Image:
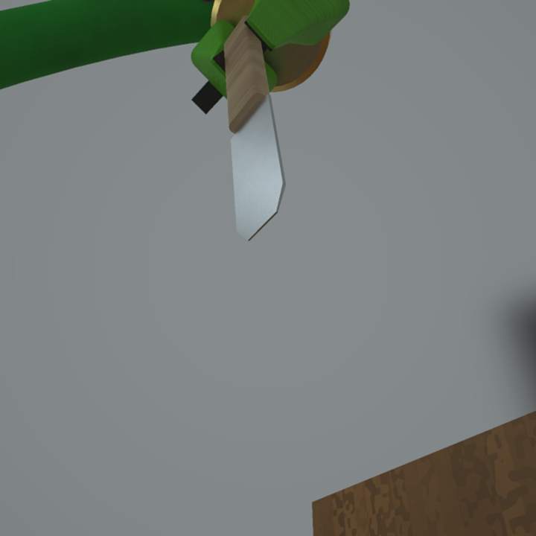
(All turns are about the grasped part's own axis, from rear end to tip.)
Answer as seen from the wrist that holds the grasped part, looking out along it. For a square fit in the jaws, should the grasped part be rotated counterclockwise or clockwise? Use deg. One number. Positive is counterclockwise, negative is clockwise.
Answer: 6

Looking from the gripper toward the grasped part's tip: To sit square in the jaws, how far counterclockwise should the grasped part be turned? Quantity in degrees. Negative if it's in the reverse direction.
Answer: 6

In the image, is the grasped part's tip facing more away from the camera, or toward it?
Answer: toward

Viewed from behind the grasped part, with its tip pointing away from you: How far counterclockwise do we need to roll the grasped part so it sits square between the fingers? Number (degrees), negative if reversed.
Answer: 6

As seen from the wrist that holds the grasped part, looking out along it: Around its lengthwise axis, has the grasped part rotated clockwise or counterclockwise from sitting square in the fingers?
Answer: clockwise
